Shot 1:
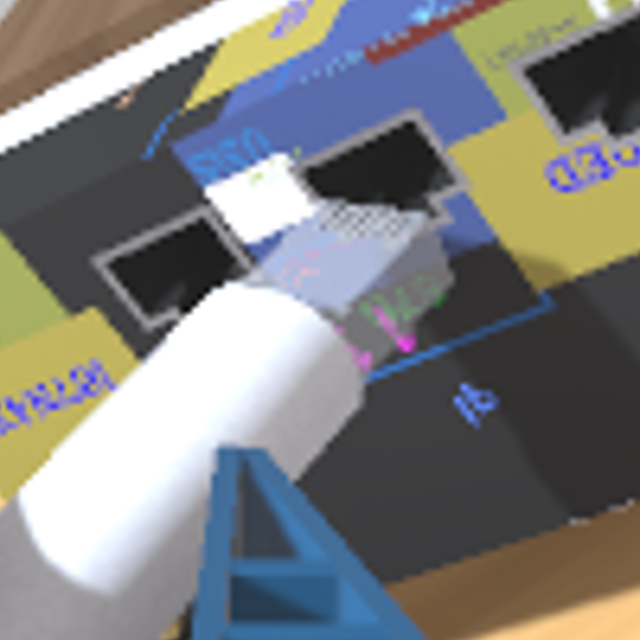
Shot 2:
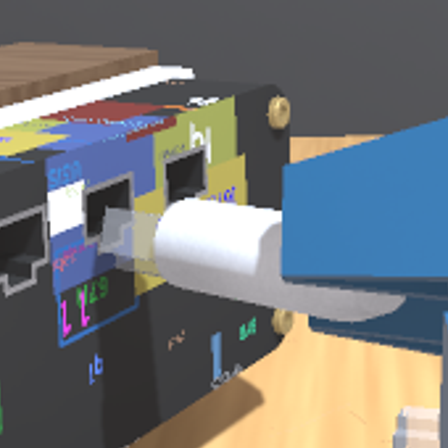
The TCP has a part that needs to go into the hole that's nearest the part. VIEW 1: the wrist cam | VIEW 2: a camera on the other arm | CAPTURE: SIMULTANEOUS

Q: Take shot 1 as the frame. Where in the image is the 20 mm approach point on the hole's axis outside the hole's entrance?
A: (318, 317)
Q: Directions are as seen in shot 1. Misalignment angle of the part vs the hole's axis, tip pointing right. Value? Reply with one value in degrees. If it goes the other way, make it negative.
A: 16
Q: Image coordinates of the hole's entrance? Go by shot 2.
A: (108, 208)
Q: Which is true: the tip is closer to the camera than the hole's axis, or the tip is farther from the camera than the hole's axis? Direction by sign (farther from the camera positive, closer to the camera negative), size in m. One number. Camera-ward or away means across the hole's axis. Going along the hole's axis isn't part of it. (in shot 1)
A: 0.0022
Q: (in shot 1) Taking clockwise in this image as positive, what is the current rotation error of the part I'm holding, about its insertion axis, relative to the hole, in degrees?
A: +18°
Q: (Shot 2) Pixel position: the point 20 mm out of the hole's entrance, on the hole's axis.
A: (222, 221)
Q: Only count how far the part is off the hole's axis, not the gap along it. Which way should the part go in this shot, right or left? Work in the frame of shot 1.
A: It should go left.
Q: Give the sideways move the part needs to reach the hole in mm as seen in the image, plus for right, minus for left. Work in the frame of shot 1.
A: -2.7 mm
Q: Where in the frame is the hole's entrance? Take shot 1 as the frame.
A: (378, 177)
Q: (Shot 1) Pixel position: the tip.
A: (388, 237)
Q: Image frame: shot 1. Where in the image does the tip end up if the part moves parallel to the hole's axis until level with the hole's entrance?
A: (399, 208)
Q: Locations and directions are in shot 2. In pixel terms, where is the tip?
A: (132, 233)
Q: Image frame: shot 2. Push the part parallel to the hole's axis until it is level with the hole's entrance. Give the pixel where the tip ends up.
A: (109, 230)
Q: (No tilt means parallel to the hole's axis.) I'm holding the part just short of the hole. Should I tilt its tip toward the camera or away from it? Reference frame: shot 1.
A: Away from the camera.
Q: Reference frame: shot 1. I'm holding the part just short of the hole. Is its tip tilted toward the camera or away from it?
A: Toward the camera.
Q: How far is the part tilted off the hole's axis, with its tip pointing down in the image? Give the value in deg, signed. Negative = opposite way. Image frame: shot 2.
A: -2
